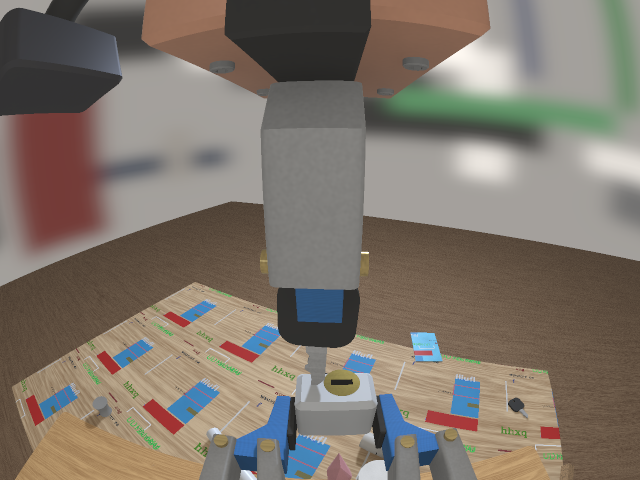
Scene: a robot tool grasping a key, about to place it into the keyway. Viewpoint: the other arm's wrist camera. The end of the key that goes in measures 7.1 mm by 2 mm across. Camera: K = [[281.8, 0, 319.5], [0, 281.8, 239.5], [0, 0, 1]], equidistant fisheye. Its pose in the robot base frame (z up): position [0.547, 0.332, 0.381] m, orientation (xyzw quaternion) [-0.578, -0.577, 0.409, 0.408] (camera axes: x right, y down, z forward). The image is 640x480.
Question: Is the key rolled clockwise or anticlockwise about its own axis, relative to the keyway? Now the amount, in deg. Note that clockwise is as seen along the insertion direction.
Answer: Clockwise, 3 degrees
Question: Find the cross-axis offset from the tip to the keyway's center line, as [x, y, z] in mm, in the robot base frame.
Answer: [-0.8, 9.9, 0.0]
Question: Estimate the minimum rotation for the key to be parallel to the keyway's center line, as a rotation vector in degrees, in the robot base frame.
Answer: [3, 2, 0]
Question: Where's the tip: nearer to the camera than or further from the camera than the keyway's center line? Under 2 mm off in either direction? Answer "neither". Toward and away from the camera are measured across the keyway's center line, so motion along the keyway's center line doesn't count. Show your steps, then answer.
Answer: Tip at (314, 383), keyway at (341, 382)
Gap along the axis ≈ 0.7 mm
Pushed straight in, it lands at (314, 384)
Its miss has a component of 2.5 px nearer to the camera
Scale that way ≈ 2.04 px/mm
Offset = 2.5 / 2.04 = 1.2 mm
Answer: neither
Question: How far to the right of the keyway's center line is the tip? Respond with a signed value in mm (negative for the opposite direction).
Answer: -9.8
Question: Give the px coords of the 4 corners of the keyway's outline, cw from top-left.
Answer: (330, 379), (352, 379), (353, 384), (331, 385)
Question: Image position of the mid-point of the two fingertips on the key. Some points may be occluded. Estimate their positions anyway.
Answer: (321, 304)
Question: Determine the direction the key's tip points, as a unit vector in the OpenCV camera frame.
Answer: [-0.04, 0.95, 0.31]
